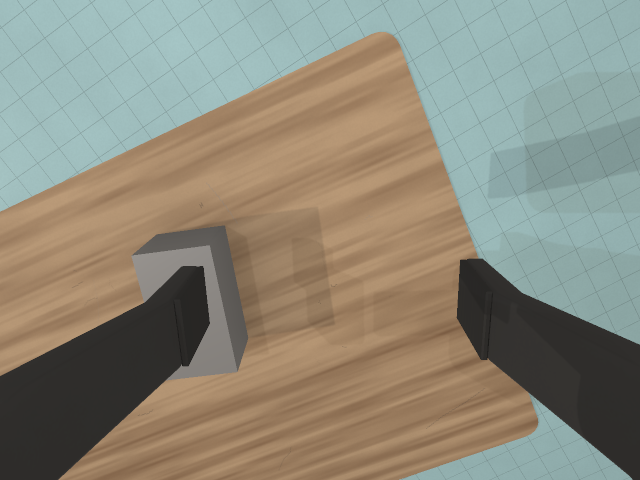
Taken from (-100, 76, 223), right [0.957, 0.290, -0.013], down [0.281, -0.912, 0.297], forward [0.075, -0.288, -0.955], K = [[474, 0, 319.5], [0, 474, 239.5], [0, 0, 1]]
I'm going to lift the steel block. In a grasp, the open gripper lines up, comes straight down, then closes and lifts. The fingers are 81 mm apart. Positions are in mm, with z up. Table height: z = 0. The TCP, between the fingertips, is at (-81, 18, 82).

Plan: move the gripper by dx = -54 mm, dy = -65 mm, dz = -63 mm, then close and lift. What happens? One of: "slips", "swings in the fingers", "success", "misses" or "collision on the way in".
success

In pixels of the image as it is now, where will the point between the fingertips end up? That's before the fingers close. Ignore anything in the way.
(182, 327)
